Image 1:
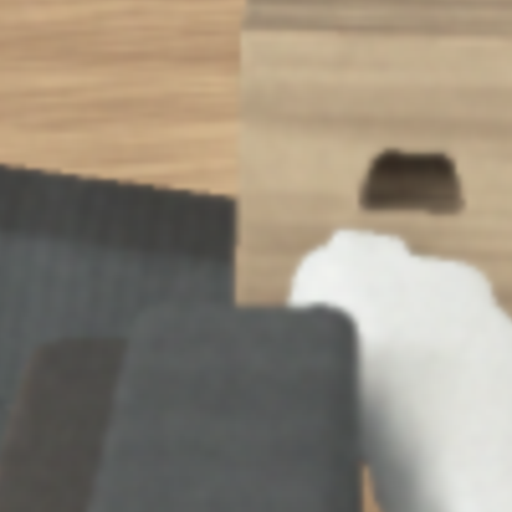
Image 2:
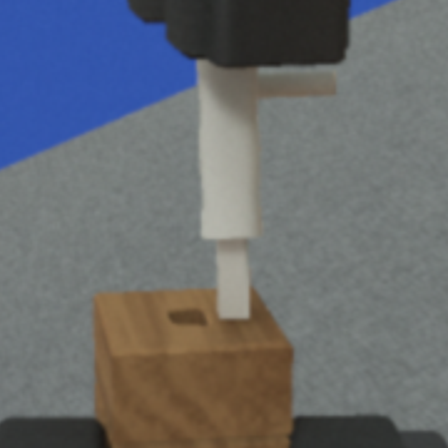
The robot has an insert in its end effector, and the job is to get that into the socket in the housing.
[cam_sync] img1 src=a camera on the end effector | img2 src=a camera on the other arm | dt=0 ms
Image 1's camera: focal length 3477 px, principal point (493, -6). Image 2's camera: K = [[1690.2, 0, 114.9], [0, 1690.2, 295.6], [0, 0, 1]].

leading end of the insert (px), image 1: (364, 258)
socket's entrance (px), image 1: (412, 184)
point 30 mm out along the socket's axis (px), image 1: (410, 405)
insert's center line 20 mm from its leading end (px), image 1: (446, 404)
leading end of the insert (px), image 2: (234, 316)
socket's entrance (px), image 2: (188, 316)
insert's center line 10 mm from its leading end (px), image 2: (231, 198)
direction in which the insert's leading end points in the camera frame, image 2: [0.03, 0.99, 0.10]
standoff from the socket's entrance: 1 mm
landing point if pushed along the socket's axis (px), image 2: (234, 322)
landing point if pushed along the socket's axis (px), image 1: (364, 254)
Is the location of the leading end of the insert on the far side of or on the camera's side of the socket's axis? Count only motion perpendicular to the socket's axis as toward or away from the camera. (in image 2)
camera's side
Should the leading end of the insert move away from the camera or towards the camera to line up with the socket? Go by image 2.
away
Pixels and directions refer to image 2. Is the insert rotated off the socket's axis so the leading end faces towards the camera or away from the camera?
towards
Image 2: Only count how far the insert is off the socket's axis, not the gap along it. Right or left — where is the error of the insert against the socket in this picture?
Right
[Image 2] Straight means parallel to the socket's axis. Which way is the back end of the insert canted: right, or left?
It's canted left.
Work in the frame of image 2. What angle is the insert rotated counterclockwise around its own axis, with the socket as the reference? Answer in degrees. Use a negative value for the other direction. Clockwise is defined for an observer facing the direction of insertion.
-10.9
